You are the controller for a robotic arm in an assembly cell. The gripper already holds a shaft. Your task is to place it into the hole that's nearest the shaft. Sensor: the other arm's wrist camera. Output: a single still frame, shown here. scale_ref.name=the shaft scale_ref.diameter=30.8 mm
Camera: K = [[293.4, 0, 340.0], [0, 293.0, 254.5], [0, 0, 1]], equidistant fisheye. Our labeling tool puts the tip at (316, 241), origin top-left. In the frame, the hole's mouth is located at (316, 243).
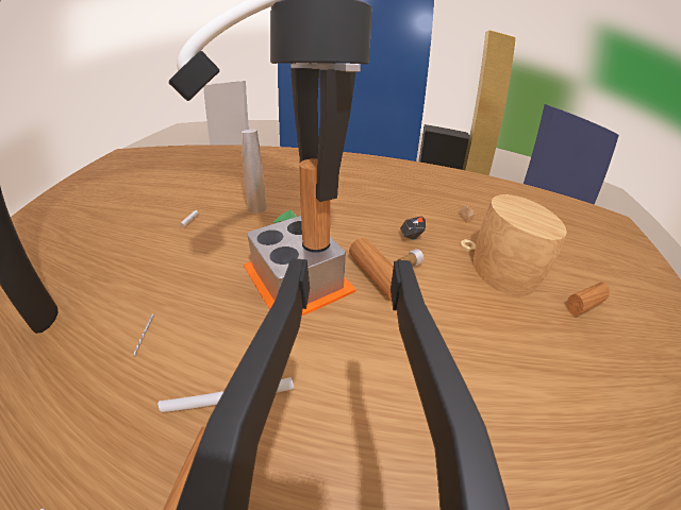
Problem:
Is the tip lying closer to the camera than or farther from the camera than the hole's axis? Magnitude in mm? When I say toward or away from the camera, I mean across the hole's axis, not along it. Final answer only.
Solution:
0.1 mm closer

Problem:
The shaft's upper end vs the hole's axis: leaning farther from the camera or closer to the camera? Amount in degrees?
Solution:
0°

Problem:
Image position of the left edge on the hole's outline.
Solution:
(302, 244)

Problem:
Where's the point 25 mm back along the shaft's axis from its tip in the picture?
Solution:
(315, 222)

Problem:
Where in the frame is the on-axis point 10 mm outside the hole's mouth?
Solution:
(316, 236)

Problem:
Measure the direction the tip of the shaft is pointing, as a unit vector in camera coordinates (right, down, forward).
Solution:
[-0.03, 0.79, 0.61]

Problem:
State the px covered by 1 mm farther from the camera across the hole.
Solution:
0.5

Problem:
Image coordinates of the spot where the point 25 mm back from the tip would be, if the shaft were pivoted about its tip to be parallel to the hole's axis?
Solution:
(315, 222)

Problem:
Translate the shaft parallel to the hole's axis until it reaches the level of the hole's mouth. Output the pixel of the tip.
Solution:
(316, 243)
